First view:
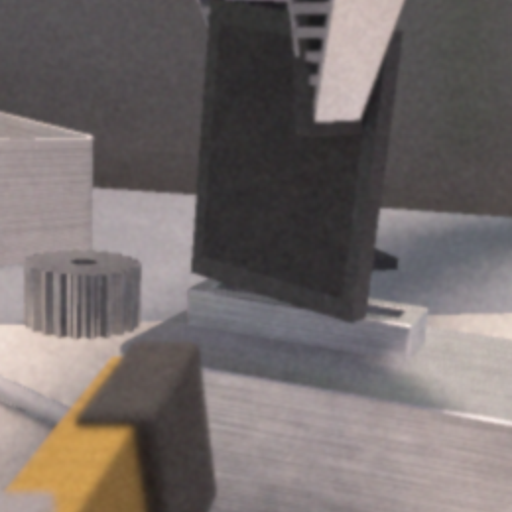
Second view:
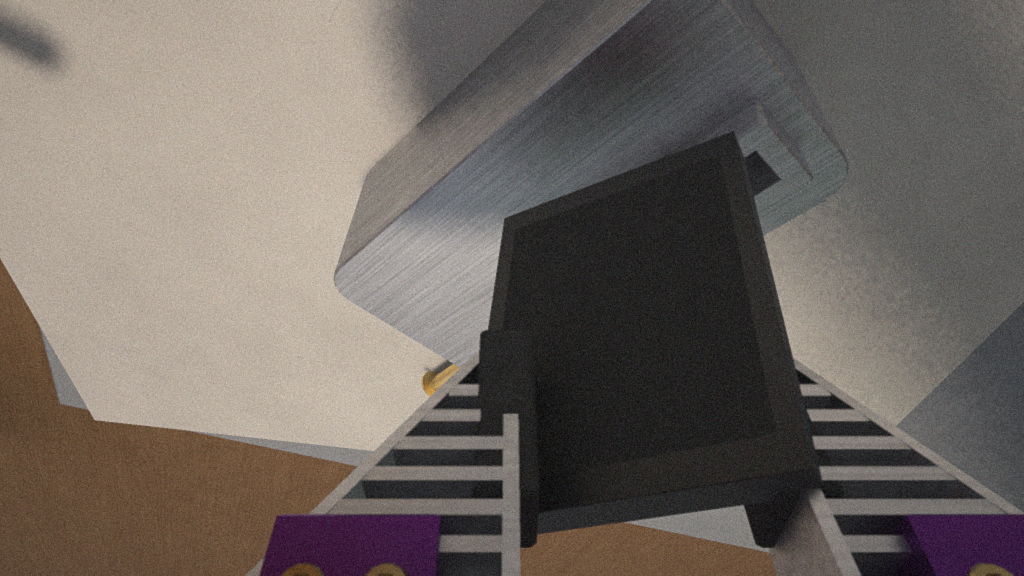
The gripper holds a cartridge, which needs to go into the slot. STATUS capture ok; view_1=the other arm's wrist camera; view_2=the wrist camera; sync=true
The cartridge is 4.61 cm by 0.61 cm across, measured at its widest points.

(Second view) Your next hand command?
Tilt the cartridge's back end 2.8 deg right, pivoting on its leading end. Twist it 15.4 deg counterclockwise, as seen from its back end. Move the cartridge 7.7 mm right and 16.8 mm to the far side. Then push it straight in.
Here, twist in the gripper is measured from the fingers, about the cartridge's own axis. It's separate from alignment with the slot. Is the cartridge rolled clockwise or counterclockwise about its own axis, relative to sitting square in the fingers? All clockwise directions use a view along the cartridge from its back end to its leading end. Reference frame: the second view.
Counterclockwise
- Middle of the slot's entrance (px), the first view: (309, 298)
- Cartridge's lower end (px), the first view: (275, 295)
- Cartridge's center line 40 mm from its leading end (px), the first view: (293, 124)
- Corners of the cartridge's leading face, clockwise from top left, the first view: (190, 273), (207, 268), (365, 318), (351, 323)
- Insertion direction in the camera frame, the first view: [-0.12, 0.95, 0.28]
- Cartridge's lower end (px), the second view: (616, 189)
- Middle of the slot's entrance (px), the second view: (662, 231)
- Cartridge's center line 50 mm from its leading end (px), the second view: (622, 415)
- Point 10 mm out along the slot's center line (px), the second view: (667, 265)
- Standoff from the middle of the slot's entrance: 4.8 mm
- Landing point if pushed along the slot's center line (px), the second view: (615, 173)
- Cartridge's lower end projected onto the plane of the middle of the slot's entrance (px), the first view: (274, 314)
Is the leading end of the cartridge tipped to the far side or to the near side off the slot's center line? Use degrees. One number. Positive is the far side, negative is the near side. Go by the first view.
1.9
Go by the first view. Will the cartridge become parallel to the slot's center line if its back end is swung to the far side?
Yes
